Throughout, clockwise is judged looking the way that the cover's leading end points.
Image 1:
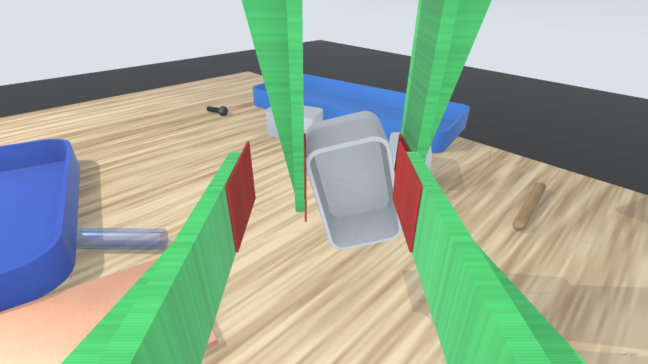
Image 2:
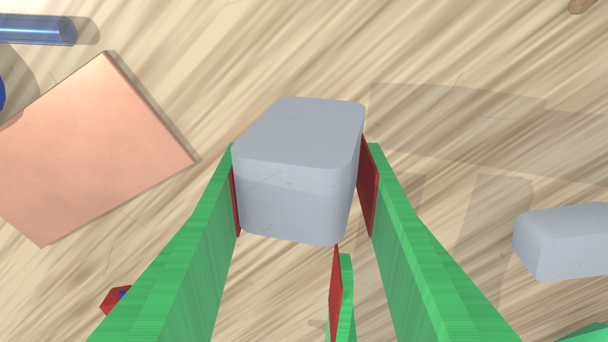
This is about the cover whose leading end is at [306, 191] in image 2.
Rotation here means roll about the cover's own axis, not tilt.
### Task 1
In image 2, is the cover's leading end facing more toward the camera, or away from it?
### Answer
away
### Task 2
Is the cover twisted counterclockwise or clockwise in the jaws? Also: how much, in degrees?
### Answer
clockwise, 14°
